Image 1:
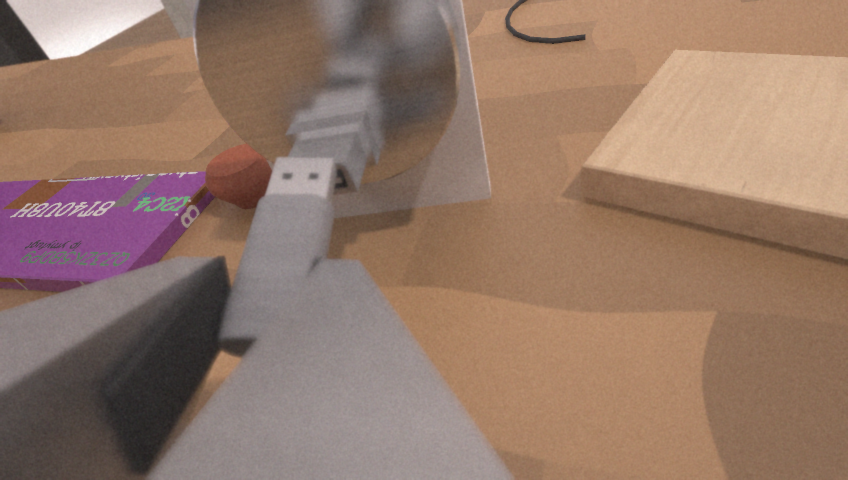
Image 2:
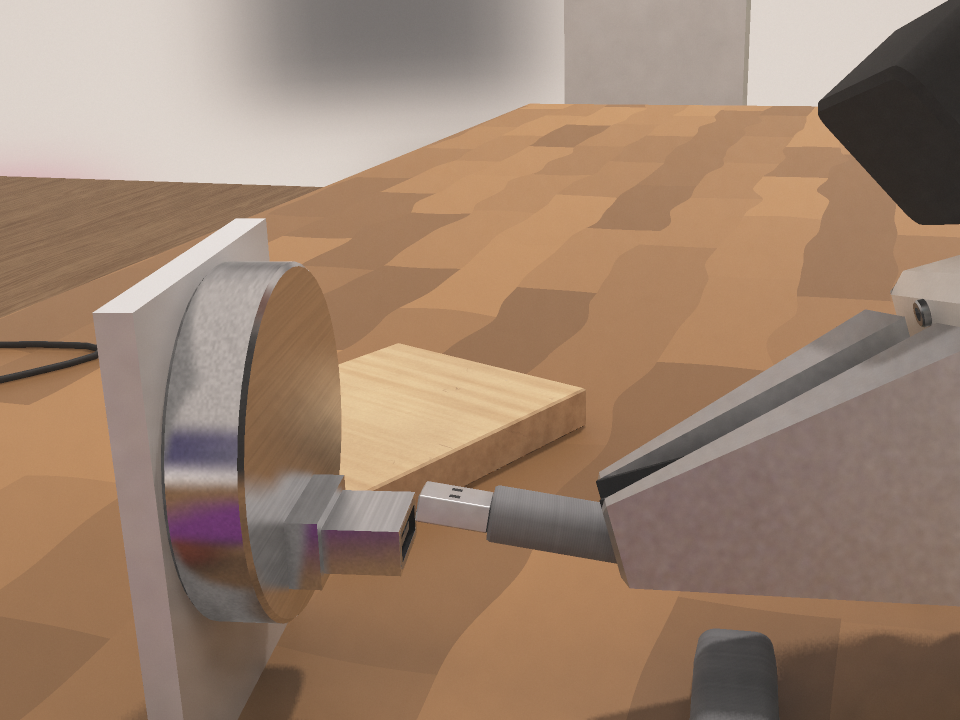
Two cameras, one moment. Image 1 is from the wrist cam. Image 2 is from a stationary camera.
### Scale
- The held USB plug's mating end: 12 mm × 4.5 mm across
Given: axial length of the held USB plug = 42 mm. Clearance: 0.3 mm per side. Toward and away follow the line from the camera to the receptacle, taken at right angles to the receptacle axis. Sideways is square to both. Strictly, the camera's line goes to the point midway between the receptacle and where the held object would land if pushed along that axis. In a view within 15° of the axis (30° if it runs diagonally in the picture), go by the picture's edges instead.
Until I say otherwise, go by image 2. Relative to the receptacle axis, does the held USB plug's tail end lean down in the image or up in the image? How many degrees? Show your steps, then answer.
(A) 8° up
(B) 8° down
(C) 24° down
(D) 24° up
Leading end at [420, 500]
30 mm back along its center line: [597, 530]
If it were straight, that would be at [599, 505]
The difference has a component of 25.3 px down in the image
At about 6.06 px/mm, that's 25.3 / 6.06 = 4.2 mm
Its tail end leans asin(4.2 / 30) = 8° that way, so its leading end points up in the image
Answer: B
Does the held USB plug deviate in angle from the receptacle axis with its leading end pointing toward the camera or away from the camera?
toward
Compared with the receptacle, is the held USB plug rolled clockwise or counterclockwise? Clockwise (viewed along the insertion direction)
clockwise
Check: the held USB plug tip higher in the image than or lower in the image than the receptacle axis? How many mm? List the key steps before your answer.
Leading end at [420, 500], receptacle at [408, 532]
Gap along the axis ≈ 2.4 mm
Pushed straight in, it lands at [406, 500]
Its miss has a component of 32.6 px up in the image
Scale that way ≈ 5.96 px/mm
Offset = 32.6 / 5.96 = 5.5 mm
Answer: 5.5 mm higher
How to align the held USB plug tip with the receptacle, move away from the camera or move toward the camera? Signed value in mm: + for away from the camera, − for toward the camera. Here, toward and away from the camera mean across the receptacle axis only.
+2.4
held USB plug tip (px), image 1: [307, 165]
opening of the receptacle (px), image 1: [319, 181]
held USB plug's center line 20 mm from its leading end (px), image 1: [289, 239]
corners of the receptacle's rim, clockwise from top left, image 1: [289, 176], [341, 168], [348, 187], [297, 194]
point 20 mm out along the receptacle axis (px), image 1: [294, 242]
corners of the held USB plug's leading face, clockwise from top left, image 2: [426, 480], [422, 505], [414, 521], [418, 494]
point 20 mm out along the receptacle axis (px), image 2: [525, 536]
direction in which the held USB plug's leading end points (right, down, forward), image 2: [-0.99, -0.16, 0.04]
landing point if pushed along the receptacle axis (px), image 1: [310, 159]
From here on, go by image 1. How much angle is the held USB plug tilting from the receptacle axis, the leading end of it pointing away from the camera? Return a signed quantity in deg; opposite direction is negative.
-6
